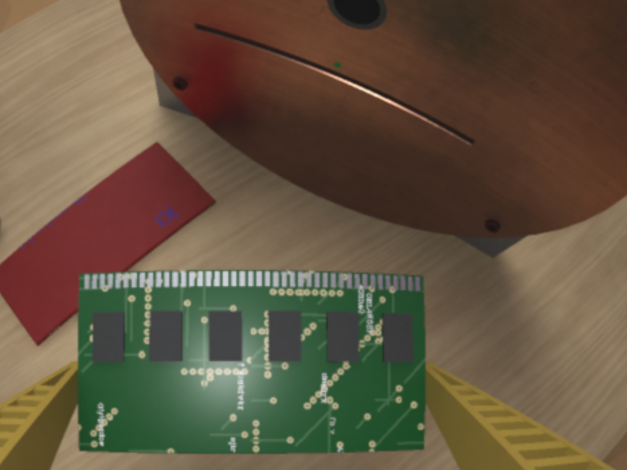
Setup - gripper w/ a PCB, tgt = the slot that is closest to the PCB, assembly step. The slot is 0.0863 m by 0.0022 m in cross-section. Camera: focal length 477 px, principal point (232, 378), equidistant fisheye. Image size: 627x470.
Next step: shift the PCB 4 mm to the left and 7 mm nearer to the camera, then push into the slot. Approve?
Not yet. Tilt the PCB's back end 26° to the left and 5° nearer to the camera, pivoting on its leading end. Then make that move, and guide it straight in.
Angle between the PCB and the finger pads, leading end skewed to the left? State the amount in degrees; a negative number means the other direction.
0
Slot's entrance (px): (334, 74)
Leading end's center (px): (254, 270)
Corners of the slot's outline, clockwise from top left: (199, 24), (470, 138), (467, 142), (199, 30)
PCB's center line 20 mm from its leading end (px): (254, 353)
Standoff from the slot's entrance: 62 mm
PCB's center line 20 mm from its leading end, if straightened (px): (218, 344)
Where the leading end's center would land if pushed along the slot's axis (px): (340, 95)
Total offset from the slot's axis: 9 mm
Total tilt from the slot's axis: 26°
